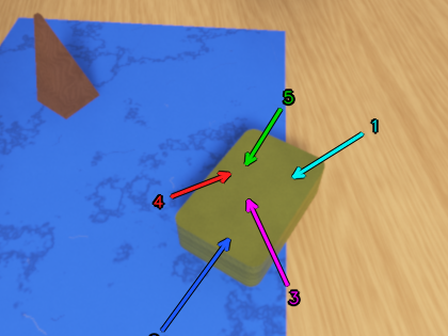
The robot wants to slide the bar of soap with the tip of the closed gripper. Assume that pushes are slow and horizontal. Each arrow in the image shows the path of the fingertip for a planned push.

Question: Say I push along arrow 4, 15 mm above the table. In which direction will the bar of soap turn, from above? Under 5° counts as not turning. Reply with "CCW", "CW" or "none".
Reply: CW

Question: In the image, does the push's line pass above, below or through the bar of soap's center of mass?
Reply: Above it

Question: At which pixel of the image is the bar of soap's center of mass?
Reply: [252, 202]

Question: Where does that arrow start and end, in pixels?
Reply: From [172, 196] to [228, 174]
